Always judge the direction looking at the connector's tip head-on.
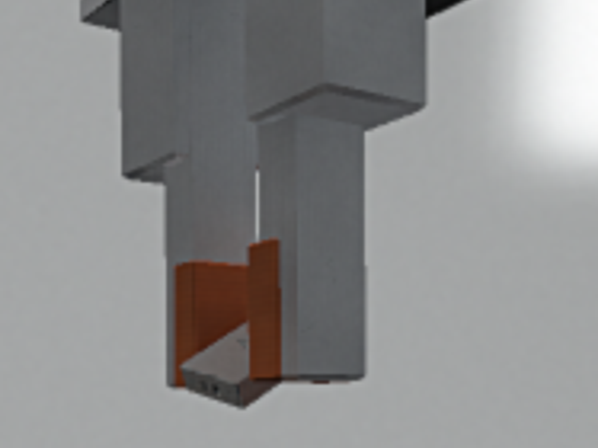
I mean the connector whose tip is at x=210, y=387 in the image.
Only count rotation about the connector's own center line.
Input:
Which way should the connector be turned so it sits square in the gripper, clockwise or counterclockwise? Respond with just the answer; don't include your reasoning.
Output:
Counterclockwise
